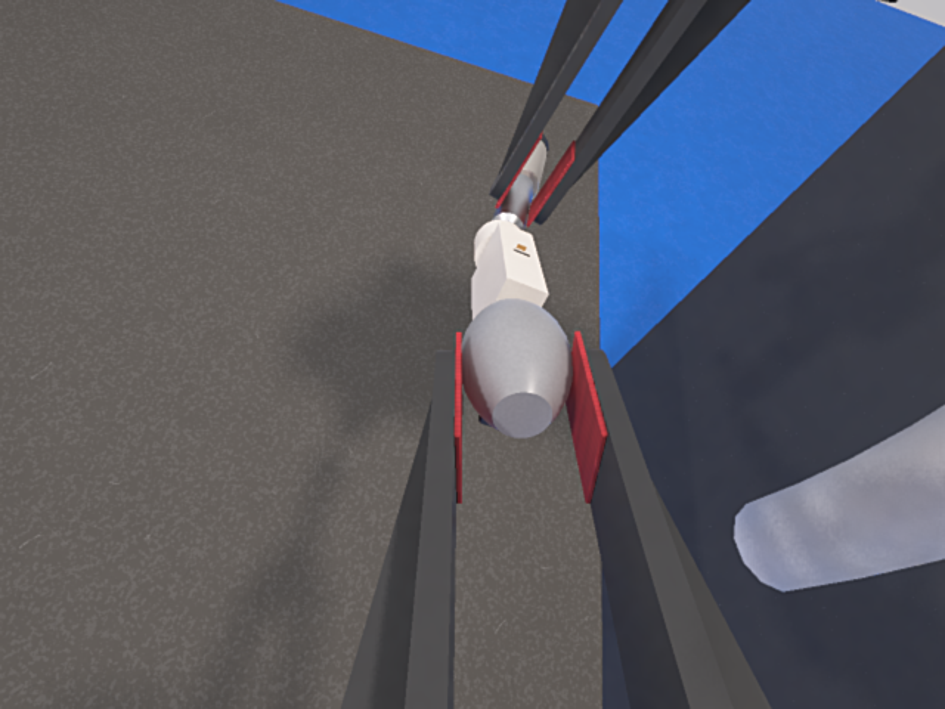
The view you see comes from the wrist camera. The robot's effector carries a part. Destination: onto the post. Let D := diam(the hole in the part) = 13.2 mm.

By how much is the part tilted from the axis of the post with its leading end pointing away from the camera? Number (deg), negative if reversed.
11
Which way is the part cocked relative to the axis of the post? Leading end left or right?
left
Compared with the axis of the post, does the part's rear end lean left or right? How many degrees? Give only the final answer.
10° right
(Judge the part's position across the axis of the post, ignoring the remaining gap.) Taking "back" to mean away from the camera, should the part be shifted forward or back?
back
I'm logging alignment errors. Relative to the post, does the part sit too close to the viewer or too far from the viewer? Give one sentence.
It sits too close to the viewer.
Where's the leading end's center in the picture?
(499, 243)
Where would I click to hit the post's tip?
(505, 231)
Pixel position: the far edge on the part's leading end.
(493, 265)
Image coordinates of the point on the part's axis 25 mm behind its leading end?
(503, 274)
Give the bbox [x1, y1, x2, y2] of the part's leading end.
[474, 219, 523, 266]
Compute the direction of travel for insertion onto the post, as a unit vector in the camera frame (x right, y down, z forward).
[0.21, -0.64, 0.74]
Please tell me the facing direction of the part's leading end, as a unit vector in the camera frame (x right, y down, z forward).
[0.01, -0.55, 0.84]
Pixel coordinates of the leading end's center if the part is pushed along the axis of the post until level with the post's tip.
(504, 225)
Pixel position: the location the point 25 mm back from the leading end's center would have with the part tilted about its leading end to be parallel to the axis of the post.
(486, 283)
